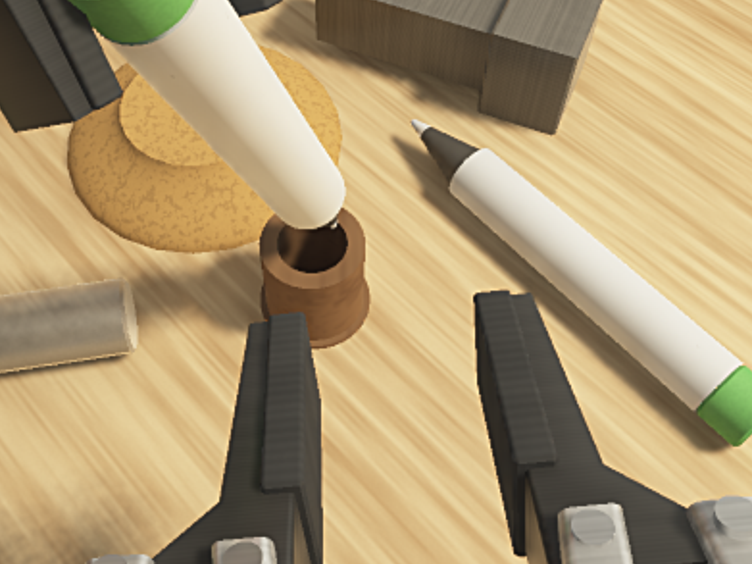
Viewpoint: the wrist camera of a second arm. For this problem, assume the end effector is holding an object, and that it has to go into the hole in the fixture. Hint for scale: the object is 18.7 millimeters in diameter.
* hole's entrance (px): (312, 243)
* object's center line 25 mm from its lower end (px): (311, 197)
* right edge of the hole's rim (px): (347, 241)
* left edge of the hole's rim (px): (276, 244)
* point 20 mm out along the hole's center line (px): (310, 200)
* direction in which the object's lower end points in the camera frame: [0.23, 0.26, 0.94]
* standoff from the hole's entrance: 0.0020 m
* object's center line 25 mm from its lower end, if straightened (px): (332, 168)
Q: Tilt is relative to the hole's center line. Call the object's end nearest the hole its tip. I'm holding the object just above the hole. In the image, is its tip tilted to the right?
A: Yes
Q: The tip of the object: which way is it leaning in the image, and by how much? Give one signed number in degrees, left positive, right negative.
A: -13°
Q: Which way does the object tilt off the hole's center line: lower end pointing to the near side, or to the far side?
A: far side
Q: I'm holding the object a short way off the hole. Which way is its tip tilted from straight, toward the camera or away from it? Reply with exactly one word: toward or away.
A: away
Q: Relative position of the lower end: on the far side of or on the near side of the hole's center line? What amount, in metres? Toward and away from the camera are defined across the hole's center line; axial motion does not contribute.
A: 0.0046 m to the far side
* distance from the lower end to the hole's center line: 0.0076 m
